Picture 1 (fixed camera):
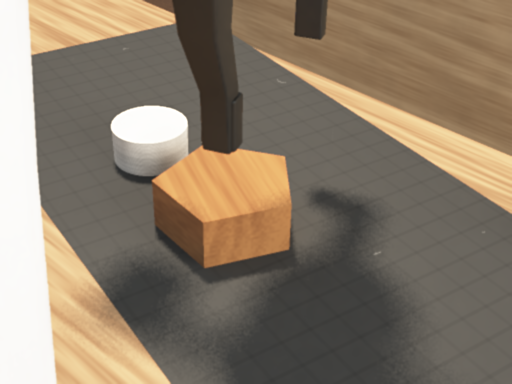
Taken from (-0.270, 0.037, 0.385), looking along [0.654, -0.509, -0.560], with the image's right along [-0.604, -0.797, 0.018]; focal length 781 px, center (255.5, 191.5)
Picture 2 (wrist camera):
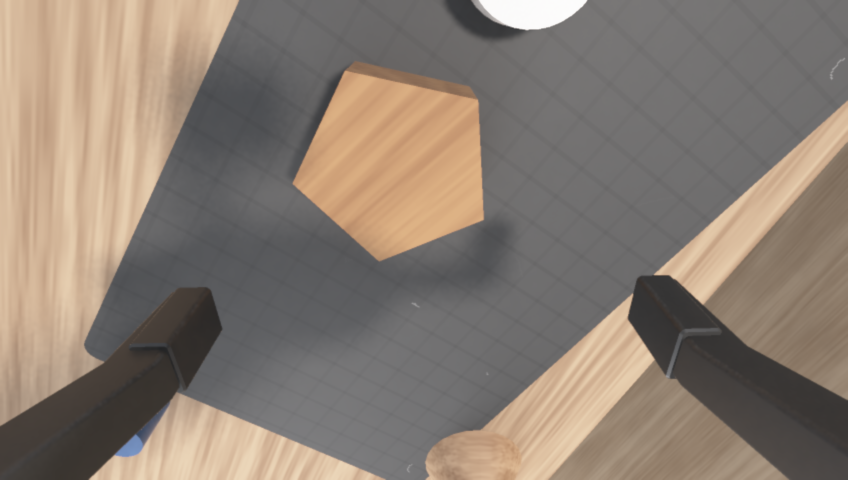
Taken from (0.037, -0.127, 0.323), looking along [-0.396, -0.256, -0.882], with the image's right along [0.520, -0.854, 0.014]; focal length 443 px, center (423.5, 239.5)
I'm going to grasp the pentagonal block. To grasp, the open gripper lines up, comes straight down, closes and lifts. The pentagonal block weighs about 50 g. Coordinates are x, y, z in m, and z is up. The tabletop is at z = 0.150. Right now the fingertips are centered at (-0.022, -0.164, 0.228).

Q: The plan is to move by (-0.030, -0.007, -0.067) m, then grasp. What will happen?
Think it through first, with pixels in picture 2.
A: Open fingertips: (272, 269) and (526, 262)
Their height above the table: 0.011 m
Way in: clear.
Between the pads: nothing. They close 0.006 m to the side of it.
Answer: The fingers miss it, and close on air.

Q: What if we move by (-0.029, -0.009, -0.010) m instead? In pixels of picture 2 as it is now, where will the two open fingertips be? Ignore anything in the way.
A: (226, 364) and (572, 354)

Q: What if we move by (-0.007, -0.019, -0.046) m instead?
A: (309, 266) and (602, 259)

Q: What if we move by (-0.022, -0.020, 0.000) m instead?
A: (258, 389) and (628, 379)

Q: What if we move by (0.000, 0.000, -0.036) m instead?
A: (260, 243) and (584, 234)

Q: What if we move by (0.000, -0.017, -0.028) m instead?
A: (302, 279) and (633, 270)

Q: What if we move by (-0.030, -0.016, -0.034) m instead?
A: (268, 328) and (566, 320)
